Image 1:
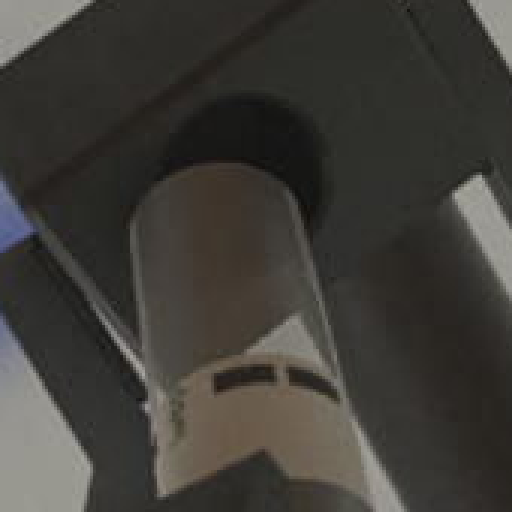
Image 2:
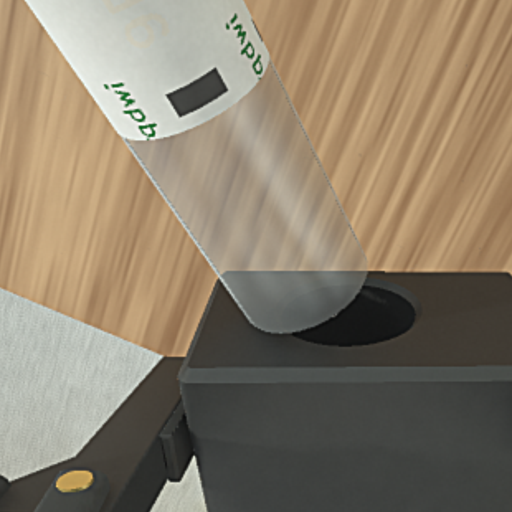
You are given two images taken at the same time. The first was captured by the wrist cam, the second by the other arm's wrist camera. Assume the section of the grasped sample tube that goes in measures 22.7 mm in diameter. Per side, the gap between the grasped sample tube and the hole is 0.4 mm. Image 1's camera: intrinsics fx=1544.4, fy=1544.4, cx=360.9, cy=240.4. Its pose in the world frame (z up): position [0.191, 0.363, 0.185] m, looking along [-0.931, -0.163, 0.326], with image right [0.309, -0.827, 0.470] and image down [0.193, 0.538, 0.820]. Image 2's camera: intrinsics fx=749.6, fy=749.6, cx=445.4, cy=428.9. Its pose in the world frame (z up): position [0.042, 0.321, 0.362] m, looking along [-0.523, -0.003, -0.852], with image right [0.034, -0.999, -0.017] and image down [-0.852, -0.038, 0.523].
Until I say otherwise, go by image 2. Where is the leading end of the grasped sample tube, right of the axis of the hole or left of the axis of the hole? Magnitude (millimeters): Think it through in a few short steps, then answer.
Tip at (307, 287), hole at (349, 309)
Gap along the axis ≈ 4.3 mm
Pushed straight in, it lands at (309, 310)
Its miss has a component of 39.3 px left
Scale that way ≈ 5.78 px/mm
Offset = 39.3 / 5.78 = 6.8 mm
So: left, 6.8 mm
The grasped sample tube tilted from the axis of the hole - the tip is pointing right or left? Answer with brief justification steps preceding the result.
Tip at (307, 287)
30 mm back along its center line: (217, 132)
If it were straight, that would be at (291, 101)
The difference has a component of 74.5 px left
At about 7.14 px/mm, that's 74.5 / 7.14 = 10.4 mm
Its rear end leans asin(10.4 / 30) = 20° that way, so its tip points right
So: right
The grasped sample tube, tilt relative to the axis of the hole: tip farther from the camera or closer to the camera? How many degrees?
farther, 13 degrees
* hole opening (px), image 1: (245, 186)
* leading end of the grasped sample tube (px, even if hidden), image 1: (215, 227)
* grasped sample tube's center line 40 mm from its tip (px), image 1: (255, 447)
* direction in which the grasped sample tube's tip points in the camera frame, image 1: [-0.19, -0.62, 0.76]
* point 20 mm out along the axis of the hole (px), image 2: (343, 196)
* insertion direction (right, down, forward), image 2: [-0.03, 0.80, 0.60]
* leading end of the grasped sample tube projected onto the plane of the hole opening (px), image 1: (206, 218)
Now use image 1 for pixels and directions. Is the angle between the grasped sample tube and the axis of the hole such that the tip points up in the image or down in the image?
up
